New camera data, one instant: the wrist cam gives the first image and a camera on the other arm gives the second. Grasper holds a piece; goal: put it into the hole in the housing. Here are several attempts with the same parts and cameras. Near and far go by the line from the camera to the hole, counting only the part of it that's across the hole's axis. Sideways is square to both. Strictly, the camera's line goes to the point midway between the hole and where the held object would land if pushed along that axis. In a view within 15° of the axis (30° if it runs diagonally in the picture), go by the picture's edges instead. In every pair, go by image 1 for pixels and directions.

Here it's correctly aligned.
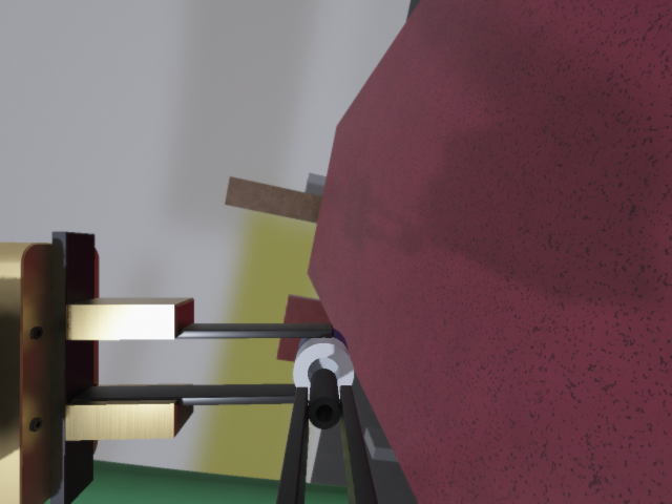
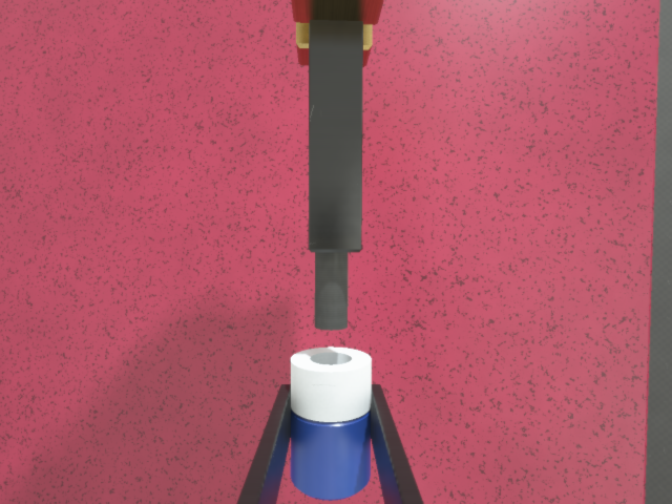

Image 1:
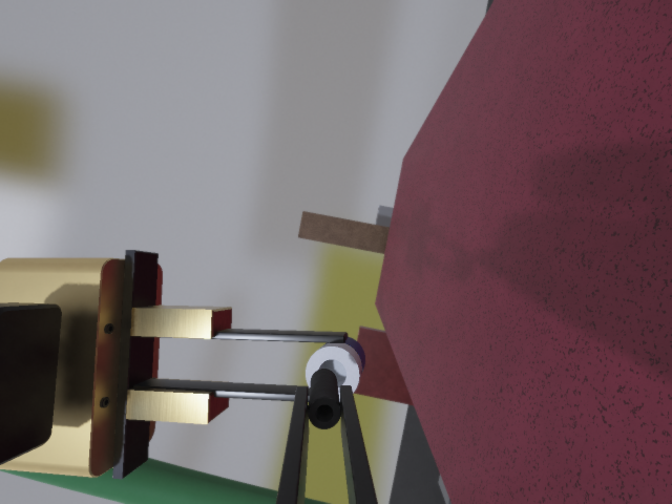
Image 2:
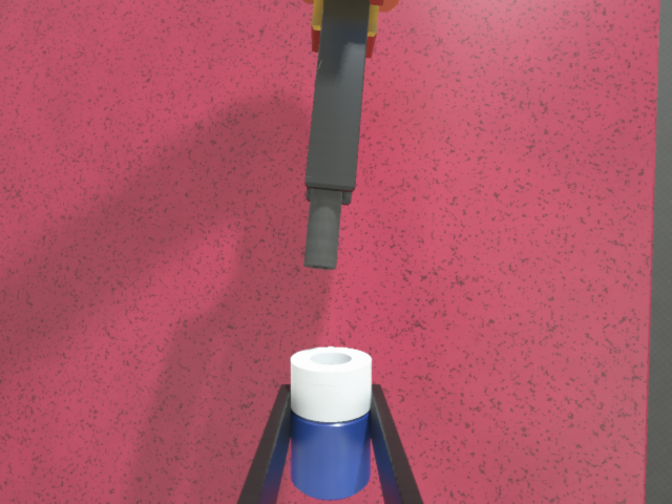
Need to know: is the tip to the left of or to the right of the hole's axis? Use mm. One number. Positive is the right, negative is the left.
1.4
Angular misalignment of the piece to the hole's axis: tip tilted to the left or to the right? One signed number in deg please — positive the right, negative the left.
-11
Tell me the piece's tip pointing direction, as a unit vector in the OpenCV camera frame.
[-0.04, 0.00, 1.00]

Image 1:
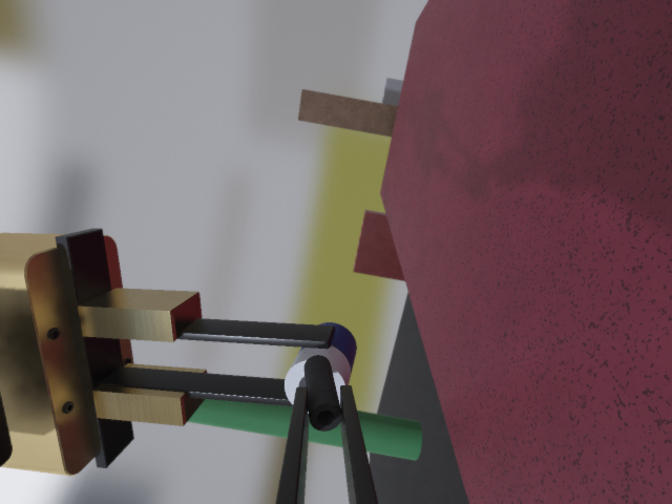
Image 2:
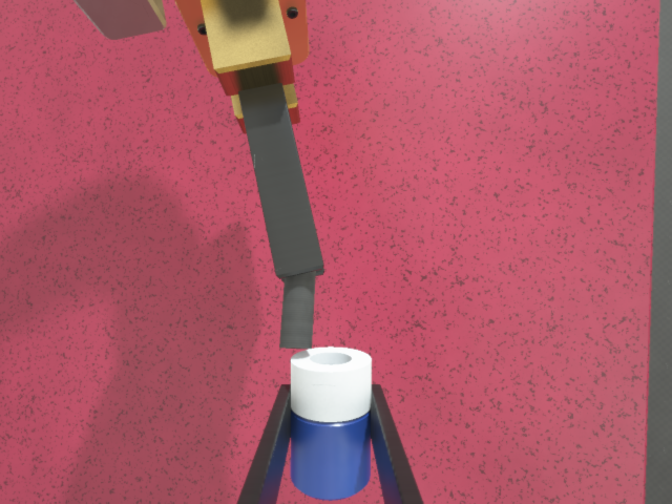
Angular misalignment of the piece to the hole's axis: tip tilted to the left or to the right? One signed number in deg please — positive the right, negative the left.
-17
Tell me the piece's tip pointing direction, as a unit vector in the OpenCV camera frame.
[-0.14, -0.26, 0.96]
